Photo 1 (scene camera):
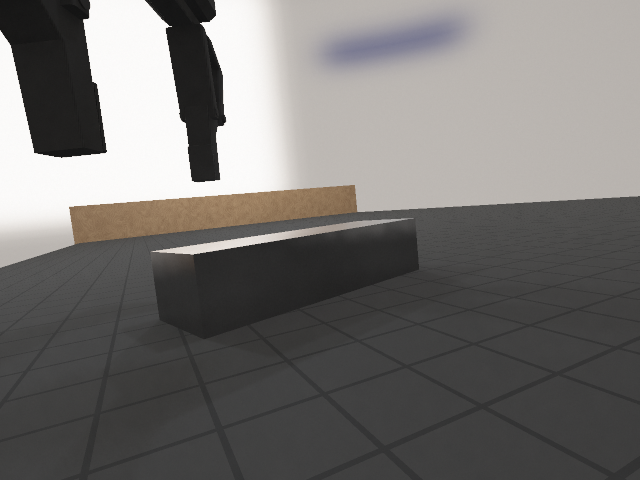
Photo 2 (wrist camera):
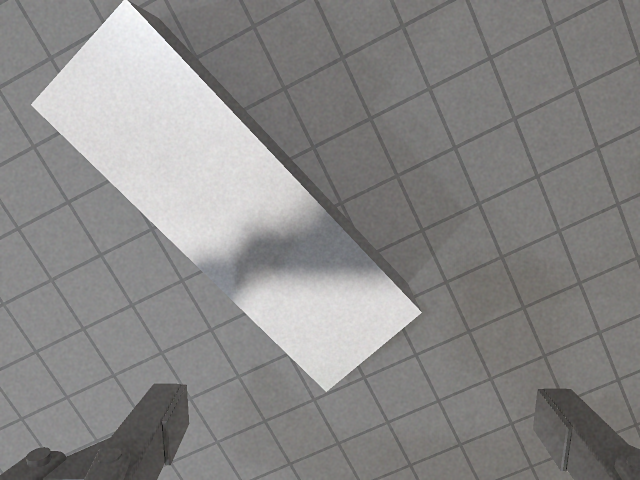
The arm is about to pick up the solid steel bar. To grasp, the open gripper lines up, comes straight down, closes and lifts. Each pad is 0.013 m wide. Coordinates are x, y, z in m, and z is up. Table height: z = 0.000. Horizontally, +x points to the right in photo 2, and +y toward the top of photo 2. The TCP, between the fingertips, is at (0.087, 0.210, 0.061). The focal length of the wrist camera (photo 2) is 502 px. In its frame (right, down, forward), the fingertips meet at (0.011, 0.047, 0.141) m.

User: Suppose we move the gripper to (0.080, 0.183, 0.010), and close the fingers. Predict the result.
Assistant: The fingers miss it, and close on air.
